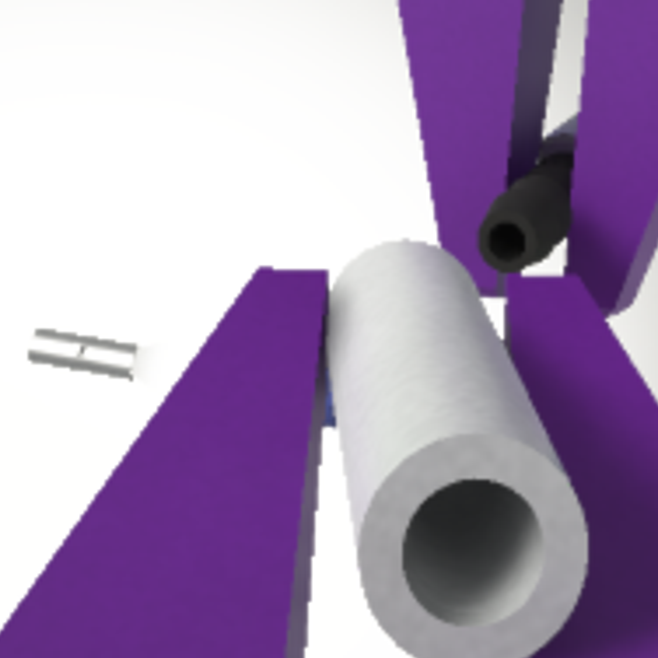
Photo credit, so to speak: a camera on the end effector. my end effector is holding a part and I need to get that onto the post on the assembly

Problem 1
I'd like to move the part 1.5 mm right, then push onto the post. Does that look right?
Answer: No. Tilt the part's back end 22° left, pivoting on its leading end. Then make that move, and push it straight on.
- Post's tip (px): (506, 241)
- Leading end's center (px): (402, 318)
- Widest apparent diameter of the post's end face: 64 px
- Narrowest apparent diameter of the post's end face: 58 px
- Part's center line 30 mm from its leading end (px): (451, 480)
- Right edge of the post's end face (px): (536, 243)
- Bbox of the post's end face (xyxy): [477, 210, 536, 273]
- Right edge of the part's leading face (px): (481, 316)
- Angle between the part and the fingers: 27°
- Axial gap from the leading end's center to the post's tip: 23.9 mm
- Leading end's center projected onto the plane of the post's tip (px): (488, 241)
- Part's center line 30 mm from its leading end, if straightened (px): (234, 468)
